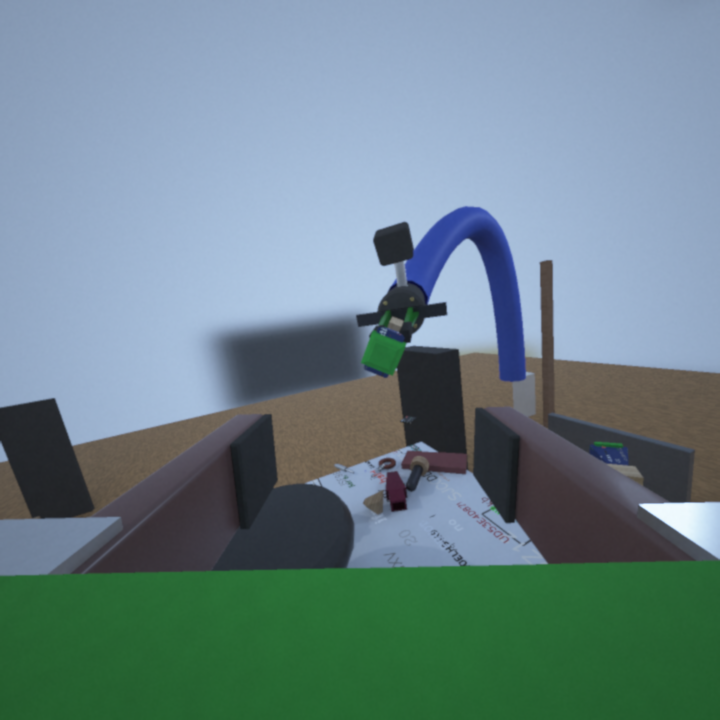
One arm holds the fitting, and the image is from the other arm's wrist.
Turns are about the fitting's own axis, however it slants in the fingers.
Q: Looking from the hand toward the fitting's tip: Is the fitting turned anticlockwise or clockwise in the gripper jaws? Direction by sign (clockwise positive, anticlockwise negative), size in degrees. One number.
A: -29.5

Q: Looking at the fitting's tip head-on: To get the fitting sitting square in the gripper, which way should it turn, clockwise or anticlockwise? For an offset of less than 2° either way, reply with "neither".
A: anticlockwise

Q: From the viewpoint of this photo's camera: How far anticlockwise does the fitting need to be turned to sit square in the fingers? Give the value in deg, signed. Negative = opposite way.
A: 29.5

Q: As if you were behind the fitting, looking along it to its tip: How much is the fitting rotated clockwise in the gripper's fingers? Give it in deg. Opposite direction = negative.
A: -29.5
